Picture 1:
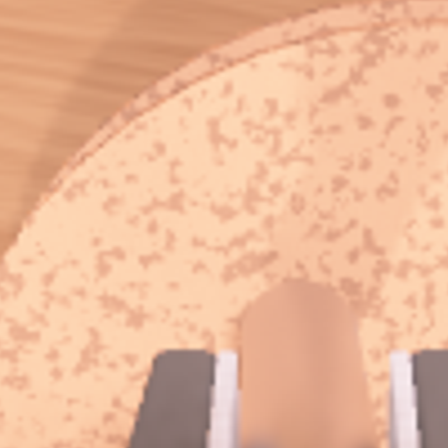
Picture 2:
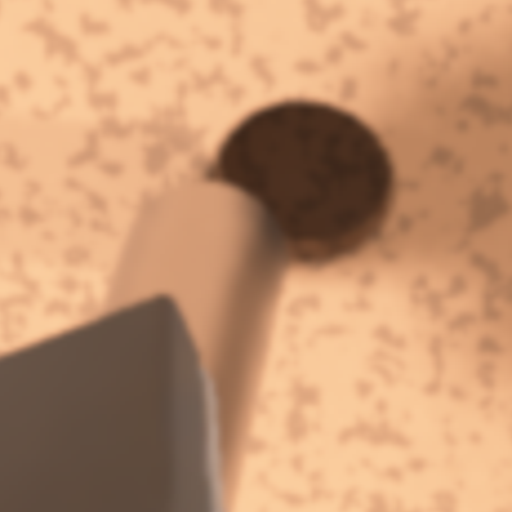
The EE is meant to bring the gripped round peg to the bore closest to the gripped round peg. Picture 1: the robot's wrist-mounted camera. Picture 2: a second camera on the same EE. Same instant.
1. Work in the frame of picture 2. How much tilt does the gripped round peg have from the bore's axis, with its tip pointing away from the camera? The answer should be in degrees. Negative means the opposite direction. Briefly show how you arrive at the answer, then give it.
If it were straight, the gripped round peg would be seen about 29° from end-on
It's seen about 28° from end-on
Its rear end leans 29 - 28 = 1° towards the camera, so its tip points away from the camera
Final answer: 1
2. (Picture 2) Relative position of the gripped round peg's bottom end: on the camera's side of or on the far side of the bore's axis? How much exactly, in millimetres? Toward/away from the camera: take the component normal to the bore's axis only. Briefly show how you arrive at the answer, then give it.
Picture 2: tip at (207, 252), bore at (302, 185)
Picture 1: tip at (299, 334), bore at (298, 372)
Let g be the gap along the axis, d the offset away from picture 2's camera, and s the offset to the right in picture 2
s ≈ -6.9 mm
In picture 2 it looks 7.1 mm out along the axis: 0.46 g + 0.89 d + 0.03 s = 7.1
In picture 1 it looks -4.7 mm out along the axis: 0.34 g - 0.47 d + 0.82 s = -4.7
Solving: g = 8.3 mm, d = 3.9 mm
Final answer: far side, 3.9 mm
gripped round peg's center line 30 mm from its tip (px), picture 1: (306, 421)
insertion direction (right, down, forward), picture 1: [0.00, -0.40, 0.92]
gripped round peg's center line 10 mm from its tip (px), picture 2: (191, 306)
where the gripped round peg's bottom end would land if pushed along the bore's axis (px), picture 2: (217, 208)
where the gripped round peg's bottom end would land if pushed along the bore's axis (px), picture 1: (300, 313)
